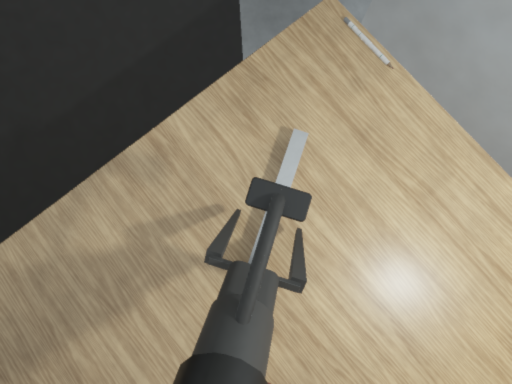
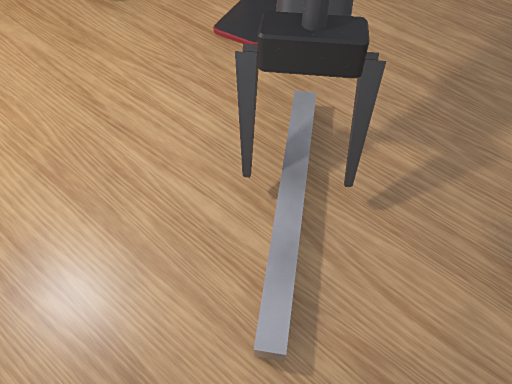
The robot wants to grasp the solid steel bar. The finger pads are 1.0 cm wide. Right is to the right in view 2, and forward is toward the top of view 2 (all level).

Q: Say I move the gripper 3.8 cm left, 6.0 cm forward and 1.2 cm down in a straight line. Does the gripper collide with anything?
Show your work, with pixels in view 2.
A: Path of the gripper's tip: (296, 181) to (254, 138)
Height above the table: 2.8 cm to 1.6 cm
After 5.2 cm, a finger hits the solid steel bar at (310, 142).
Answer: Yes.
